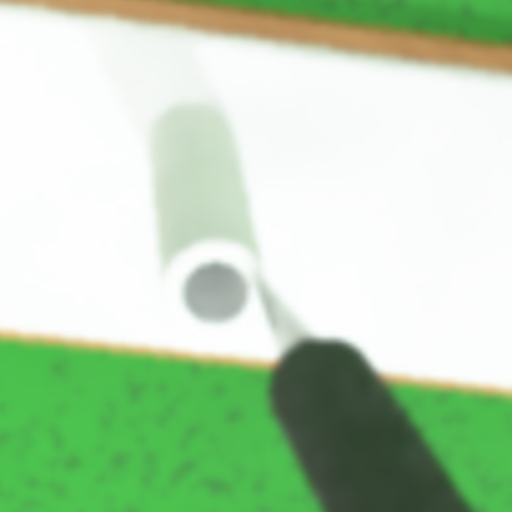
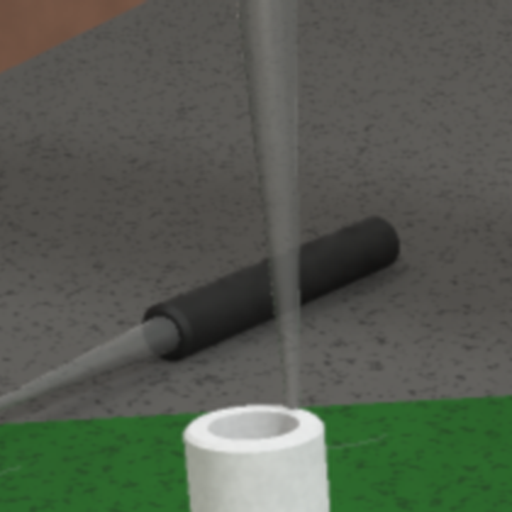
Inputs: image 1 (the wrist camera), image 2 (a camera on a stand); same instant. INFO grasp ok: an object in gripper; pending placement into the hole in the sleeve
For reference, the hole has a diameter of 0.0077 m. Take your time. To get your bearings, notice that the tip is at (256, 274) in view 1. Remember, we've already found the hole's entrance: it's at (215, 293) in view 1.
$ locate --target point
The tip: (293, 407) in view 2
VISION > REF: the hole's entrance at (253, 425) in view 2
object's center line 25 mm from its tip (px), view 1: (288, 330)
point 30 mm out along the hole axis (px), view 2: (225, 72)
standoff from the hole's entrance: 0 mm
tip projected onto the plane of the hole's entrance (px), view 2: (293, 410)
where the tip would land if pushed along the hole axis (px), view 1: (256, 273)
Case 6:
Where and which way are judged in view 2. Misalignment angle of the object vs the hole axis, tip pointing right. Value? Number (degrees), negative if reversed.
0
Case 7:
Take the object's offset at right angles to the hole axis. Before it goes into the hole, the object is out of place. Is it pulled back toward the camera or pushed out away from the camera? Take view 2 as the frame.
Pushed out
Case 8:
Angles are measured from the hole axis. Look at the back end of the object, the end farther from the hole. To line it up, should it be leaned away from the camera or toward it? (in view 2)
Toward it
